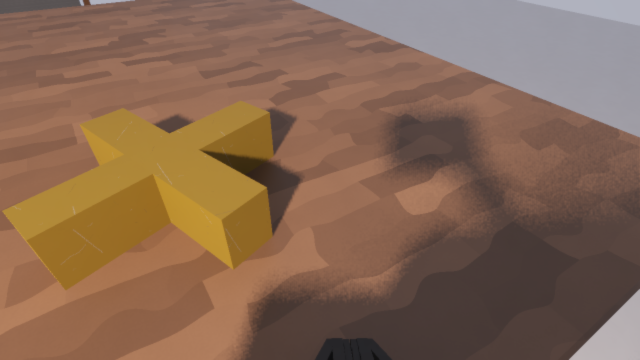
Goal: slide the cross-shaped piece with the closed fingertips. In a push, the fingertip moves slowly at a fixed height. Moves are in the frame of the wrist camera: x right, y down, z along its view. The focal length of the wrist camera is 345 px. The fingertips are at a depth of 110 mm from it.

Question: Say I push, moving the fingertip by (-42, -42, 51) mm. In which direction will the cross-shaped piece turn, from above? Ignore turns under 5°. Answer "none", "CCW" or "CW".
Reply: CCW
